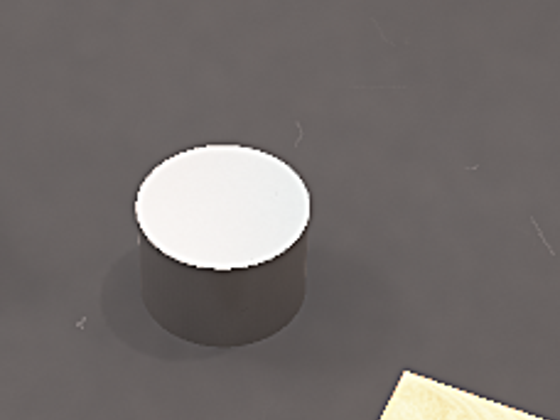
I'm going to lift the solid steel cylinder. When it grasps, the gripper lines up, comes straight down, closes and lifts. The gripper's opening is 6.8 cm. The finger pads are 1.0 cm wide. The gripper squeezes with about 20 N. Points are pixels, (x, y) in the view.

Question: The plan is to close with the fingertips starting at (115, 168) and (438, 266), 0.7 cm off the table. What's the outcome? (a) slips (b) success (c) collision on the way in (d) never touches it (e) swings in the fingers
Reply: a
